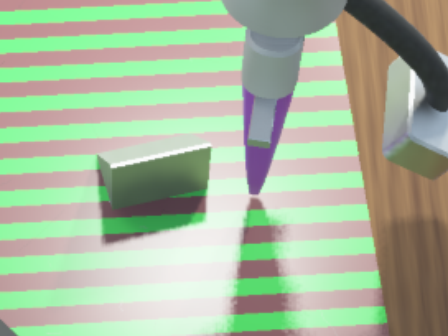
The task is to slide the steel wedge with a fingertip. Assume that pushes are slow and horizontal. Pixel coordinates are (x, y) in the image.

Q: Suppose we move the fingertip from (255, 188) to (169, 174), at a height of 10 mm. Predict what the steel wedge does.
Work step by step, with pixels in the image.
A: In the image, it goes mostly left.
The center of mass is at (154, 165). Projected to the push's height, it's at (154, 170).
The push's line passes through the center of mass.
Pushing left, through the center of mass, slides it with almost no turn.
Answer: It slides along with almost no turn.
